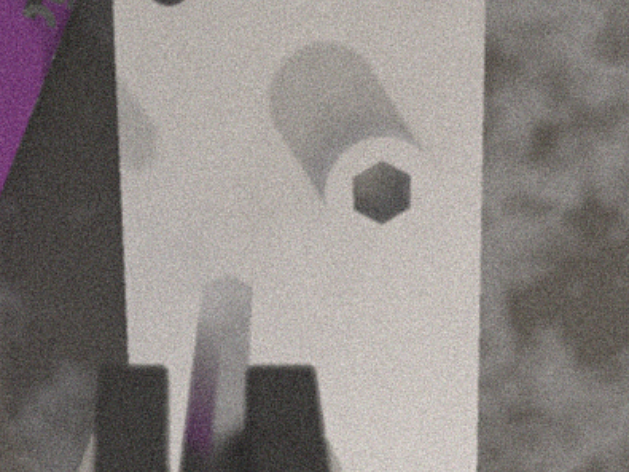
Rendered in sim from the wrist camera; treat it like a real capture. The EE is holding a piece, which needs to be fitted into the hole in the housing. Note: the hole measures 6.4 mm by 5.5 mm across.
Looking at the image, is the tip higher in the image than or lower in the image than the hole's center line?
Lower
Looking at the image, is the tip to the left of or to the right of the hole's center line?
Left
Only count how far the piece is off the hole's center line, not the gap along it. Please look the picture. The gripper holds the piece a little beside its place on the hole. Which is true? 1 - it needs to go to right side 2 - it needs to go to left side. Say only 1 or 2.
1
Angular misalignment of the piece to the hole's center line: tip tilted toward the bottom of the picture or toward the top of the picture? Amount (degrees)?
Up, 5 degrees
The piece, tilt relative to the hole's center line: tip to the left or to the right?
Right
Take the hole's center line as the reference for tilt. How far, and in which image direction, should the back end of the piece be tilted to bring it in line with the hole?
3° to the right
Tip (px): x=227, y=299
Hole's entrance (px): x=381, y=192
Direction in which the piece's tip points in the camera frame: [0.06, -0.38, 0.92]
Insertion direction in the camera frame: [0.02, -0.31, 0.95]
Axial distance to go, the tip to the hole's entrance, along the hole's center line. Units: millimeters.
Unclear when looking along the axis: probably 1 to 19 mm. A look from the side would help.
